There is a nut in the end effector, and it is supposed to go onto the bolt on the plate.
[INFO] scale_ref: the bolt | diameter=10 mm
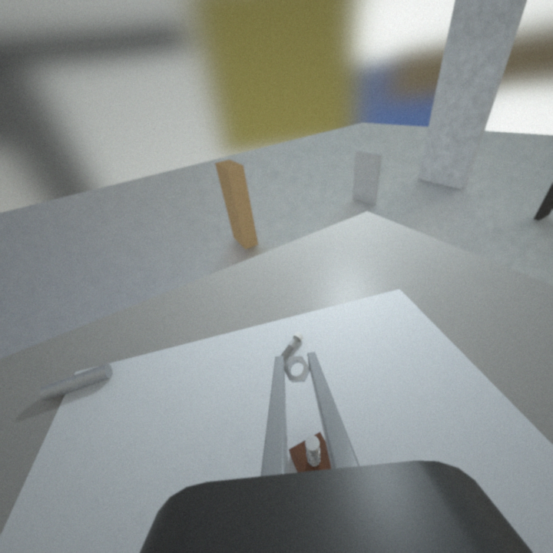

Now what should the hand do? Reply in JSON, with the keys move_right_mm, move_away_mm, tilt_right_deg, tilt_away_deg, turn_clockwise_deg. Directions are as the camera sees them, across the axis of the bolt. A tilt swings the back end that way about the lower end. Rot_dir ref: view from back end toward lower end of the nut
{"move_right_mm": 4.3, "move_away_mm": -35.2, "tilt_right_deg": 9, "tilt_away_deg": 19, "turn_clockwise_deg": 0}
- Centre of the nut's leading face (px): [298, 370]
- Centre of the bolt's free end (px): [312, 442]
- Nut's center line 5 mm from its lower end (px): [296, 369]
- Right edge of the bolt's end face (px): [319, 442]
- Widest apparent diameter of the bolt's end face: 16 px
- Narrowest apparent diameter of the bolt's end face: 14 px
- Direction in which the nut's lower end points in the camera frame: [0.27, 0.52, 0.81]
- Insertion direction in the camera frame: [0.12, 0.79, 0.60]
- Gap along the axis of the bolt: 33.4 mm
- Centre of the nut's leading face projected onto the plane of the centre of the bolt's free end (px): [301, 394]
